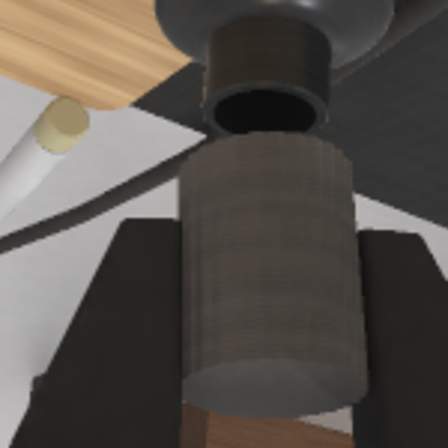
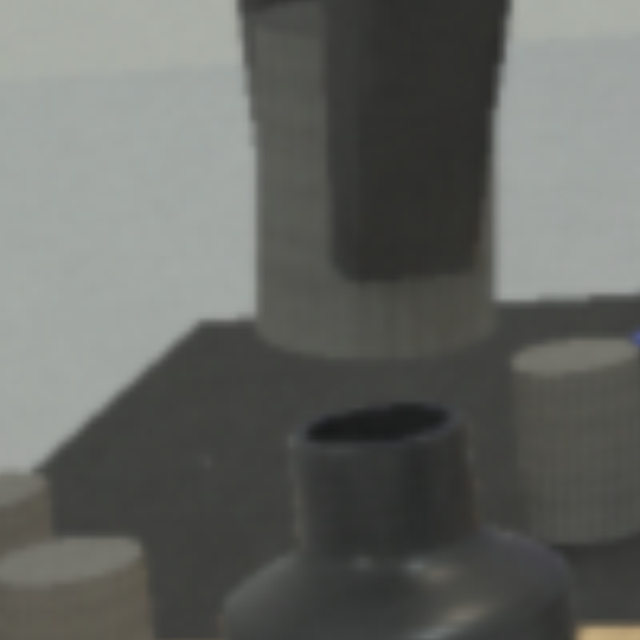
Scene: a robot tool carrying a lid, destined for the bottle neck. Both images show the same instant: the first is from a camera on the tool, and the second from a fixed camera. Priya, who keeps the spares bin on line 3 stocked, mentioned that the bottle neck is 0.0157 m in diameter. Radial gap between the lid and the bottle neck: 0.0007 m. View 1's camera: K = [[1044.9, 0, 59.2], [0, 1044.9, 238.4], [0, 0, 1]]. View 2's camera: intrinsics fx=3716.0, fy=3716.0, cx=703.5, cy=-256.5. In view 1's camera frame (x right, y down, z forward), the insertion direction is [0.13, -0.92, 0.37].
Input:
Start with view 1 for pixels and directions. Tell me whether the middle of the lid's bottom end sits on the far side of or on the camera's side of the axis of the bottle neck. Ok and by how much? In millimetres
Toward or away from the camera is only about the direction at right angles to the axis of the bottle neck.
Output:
Camera's side, 0.8 mm
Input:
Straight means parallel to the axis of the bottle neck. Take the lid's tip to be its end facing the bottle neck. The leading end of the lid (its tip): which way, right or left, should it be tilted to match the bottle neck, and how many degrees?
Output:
Right, 5°
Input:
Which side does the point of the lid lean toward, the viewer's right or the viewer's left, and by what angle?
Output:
The viewer's left, 5°
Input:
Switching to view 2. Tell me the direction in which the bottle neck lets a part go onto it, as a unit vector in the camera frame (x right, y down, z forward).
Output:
[0.10, 0.99, 0.09]
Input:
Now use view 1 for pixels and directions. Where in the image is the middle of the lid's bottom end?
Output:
(263, 176)
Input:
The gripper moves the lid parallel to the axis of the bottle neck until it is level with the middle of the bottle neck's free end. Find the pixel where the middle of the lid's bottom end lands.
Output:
(267, 112)
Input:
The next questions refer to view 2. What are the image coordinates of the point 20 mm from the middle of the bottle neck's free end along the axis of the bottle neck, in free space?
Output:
(353, 200)
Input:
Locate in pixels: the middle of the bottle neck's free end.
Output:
(378, 424)
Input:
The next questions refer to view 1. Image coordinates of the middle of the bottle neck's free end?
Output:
(264, 116)
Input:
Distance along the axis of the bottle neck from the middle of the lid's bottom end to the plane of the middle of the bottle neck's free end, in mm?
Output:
8.9 mm
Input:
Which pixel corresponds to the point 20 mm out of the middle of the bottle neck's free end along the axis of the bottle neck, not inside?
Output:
(254, 263)
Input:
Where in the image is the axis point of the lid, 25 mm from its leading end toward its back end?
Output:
(270, 371)
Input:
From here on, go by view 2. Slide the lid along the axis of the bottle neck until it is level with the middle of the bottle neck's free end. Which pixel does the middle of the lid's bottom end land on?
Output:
(388, 423)
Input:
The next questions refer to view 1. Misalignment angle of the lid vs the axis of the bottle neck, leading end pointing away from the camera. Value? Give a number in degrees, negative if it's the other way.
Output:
4
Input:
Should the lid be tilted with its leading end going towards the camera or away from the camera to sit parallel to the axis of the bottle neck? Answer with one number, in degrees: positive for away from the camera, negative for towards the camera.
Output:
-4
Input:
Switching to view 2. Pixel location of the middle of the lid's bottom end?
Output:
(377, 324)
